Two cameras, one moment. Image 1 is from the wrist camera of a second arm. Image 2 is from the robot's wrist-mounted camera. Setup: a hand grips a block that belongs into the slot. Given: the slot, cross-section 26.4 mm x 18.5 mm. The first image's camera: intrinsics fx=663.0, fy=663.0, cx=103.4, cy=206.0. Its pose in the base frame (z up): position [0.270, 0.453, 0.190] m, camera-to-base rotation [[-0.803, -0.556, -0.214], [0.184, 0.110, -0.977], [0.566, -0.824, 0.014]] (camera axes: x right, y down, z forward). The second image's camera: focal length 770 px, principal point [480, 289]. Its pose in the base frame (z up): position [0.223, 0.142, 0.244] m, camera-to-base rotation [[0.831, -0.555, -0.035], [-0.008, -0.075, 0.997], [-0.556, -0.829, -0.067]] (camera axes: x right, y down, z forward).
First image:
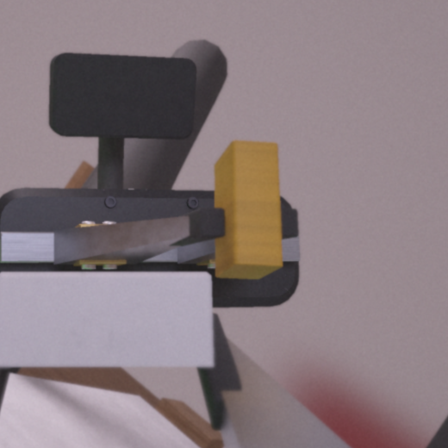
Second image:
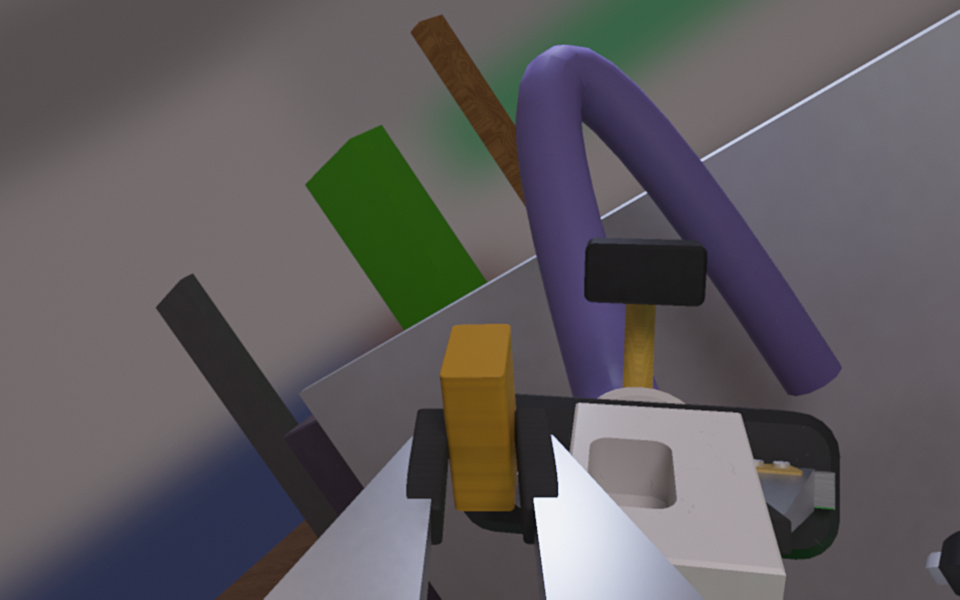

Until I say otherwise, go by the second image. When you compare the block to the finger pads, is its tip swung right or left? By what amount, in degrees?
Right, 4 deg
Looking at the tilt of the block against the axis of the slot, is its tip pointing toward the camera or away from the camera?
Away
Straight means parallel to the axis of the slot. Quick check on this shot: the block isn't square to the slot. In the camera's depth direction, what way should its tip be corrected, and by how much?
Toward the camera, 6°
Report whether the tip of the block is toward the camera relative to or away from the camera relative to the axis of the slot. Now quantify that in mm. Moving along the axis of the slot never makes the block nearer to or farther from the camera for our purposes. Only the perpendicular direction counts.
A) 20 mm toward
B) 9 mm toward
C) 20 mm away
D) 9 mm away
B
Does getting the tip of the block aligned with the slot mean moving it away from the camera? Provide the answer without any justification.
Yes
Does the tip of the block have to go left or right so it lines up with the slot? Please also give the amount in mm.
Right, 30 mm
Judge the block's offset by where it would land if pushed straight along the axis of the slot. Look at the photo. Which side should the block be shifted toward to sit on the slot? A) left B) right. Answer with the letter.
B
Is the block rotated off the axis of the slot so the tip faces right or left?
Right
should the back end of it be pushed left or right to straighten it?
right
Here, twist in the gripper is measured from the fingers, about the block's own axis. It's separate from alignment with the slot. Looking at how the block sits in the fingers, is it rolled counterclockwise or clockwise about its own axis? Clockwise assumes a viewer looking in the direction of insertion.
Clockwise
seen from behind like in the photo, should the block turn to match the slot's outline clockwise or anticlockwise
clockwise
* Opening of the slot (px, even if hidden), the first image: [132, 280]
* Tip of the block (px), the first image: [247, 272]
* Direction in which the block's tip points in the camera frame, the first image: [-0.03, 0.96, -0.27]
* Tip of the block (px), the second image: [488, 478]
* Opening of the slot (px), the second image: [630, 470]
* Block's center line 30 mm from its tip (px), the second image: [477, 354]
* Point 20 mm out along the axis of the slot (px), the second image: [634, 387]
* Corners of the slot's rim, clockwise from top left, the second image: [590, 436], [671, 441], [678, 511], [584, 503]
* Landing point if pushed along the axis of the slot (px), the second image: [488, 489]
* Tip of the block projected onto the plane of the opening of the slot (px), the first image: [247, 282]
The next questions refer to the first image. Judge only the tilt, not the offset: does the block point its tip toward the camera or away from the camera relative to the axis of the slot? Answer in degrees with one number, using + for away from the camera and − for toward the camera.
-6
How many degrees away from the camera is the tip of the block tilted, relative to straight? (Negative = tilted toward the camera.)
-6°
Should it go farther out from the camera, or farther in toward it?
Farther in toward the camera, 15 mm.
